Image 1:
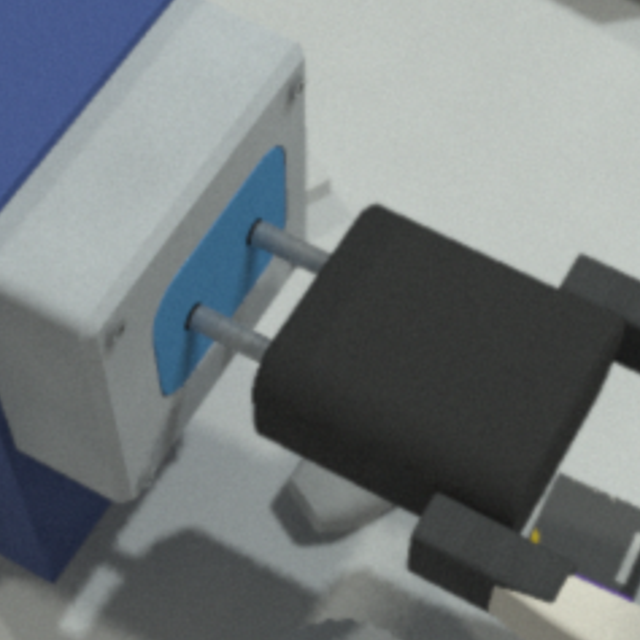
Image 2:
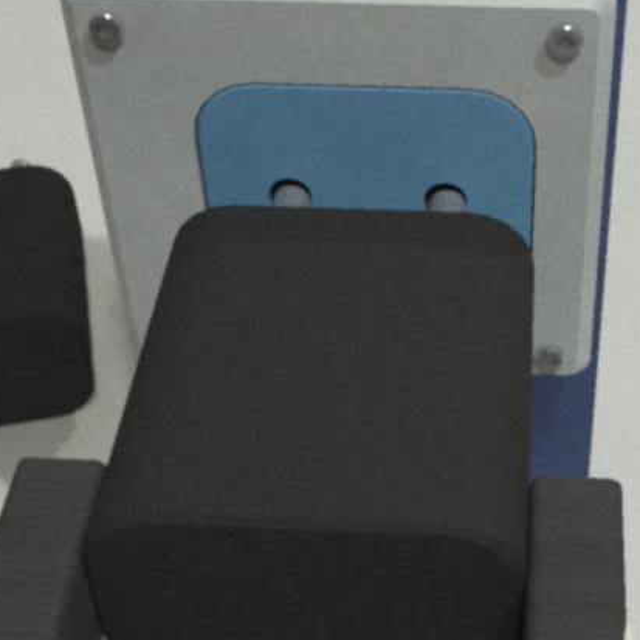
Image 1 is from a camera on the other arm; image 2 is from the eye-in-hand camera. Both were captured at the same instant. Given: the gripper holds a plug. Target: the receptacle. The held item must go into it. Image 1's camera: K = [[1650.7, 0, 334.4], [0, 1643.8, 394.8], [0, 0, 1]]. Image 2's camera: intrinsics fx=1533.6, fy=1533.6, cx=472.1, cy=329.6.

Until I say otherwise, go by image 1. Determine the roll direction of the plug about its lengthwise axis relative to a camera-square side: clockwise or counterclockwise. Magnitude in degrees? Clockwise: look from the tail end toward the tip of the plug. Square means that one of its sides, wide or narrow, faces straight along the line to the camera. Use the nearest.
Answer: Clockwise, 27.8 deg
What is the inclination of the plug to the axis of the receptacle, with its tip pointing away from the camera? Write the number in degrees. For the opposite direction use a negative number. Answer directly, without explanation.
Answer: 0.0
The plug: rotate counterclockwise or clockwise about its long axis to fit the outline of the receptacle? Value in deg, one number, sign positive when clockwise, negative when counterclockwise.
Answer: 0.0
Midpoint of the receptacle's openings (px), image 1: (223,273)
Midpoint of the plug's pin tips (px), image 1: (225,273)
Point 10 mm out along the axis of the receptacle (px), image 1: (276,299)
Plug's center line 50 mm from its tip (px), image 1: (497,407)
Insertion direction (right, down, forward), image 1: [-0.87, -0.44, 0.23]
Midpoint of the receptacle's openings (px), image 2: (367,197)
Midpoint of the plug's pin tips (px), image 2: (370,199)
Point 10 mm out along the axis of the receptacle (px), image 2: (359,250)
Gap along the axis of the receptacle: 0 mm
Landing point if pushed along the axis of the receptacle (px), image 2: (370,198)
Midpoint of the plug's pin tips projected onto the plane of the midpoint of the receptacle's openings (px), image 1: (224,272)
